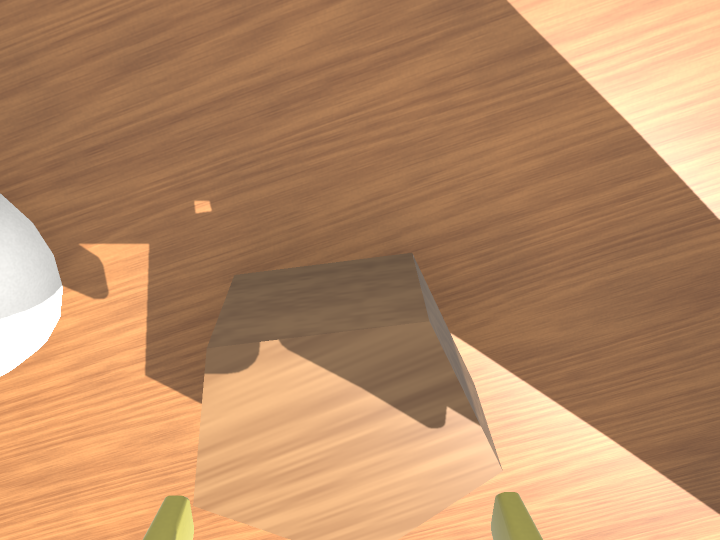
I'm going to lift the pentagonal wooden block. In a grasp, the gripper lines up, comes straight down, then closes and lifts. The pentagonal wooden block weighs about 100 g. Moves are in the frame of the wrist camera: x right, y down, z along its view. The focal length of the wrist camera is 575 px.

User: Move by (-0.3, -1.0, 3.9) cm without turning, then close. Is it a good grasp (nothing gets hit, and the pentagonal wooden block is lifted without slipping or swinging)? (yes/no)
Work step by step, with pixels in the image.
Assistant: Open fingertips: (221, 422) and (451, 420)
Their height above the table: 2.1 cm
Way in: a finger hits the pentagonal wooden block at (465, 478).
Answer: no

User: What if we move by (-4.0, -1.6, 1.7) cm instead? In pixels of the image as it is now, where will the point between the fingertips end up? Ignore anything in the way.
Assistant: (184, 418)

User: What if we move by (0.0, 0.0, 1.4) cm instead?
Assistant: (345, 489)
